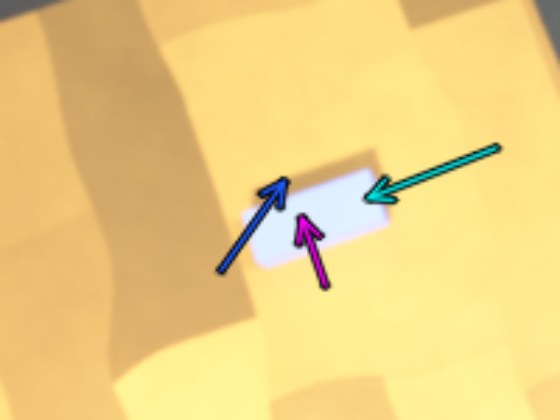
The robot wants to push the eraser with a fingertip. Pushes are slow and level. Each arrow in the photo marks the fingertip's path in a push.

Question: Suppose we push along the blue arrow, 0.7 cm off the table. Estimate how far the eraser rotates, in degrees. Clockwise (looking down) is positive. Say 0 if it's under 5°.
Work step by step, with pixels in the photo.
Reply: The push goes from [220, 270] to [283, 182].
In the photo, it goes mostly up.
The center of mass is at [317, 218].
The push's line passes left of the center of mass.
Pushing up, left of the center of mass, turns it clockwise.
Answer: 42
